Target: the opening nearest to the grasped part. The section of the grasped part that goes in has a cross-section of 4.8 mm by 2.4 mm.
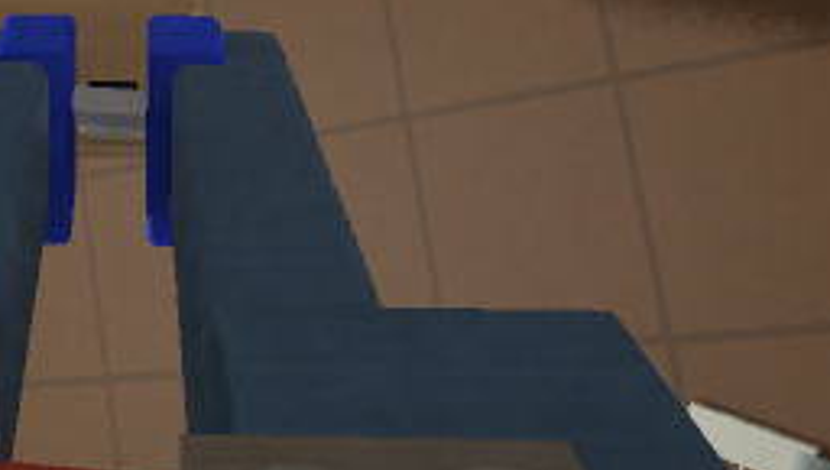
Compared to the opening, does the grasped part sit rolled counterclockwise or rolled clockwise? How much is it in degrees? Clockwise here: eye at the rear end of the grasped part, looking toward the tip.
4° clockwise

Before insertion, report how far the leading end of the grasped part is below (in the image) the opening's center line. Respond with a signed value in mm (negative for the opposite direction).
3.5

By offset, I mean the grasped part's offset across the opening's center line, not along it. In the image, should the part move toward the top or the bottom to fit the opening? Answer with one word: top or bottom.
top
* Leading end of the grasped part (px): (112, 128)
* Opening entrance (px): (112, 95)
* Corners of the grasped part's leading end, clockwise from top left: (90, 115), (135, 118), (133, 141), (88, 137)
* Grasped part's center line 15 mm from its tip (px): (111, 113)
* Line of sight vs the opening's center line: 6°

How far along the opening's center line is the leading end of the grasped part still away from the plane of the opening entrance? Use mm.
Unclear from nearly end-on: about 0 to 8 mm. A side view would settle it.
